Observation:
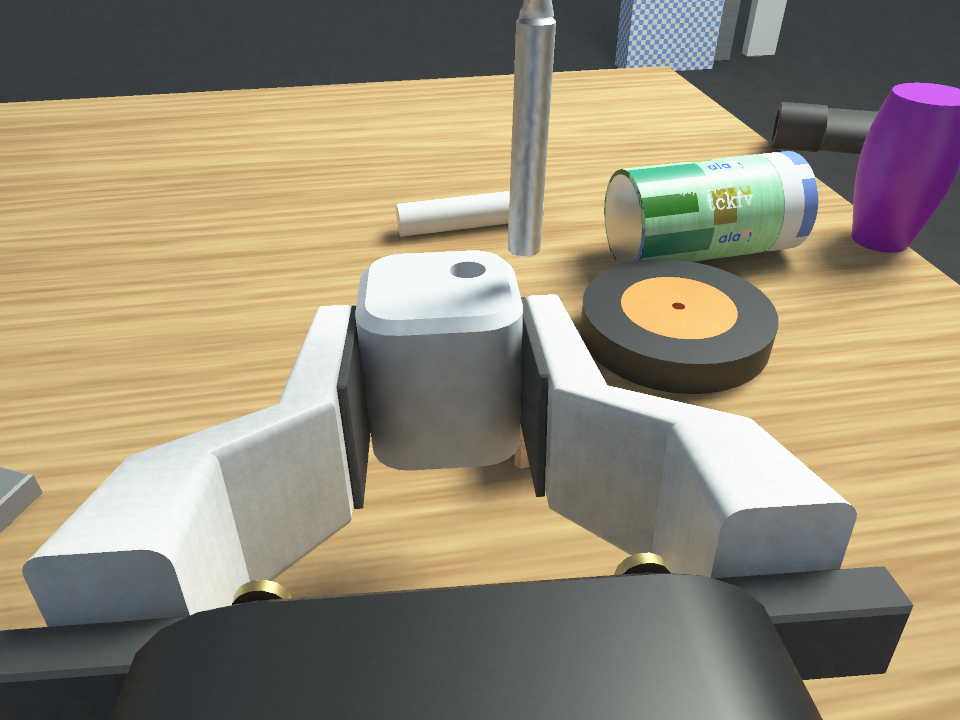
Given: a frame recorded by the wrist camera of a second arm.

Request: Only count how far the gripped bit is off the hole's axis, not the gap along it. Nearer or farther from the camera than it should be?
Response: nearer
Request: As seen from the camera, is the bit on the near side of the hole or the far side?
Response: near
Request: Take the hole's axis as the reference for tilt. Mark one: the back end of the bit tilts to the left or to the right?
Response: right
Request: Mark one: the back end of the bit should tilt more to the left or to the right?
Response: left
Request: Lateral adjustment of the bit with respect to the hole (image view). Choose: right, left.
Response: Left
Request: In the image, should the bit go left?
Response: Yes
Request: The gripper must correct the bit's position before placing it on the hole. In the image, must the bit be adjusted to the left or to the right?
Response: To the left
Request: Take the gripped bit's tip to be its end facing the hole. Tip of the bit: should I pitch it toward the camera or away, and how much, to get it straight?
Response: Toward, 2°
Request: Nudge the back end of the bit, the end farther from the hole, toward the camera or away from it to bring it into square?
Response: Away from it
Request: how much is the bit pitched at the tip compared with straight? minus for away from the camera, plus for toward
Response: -2°
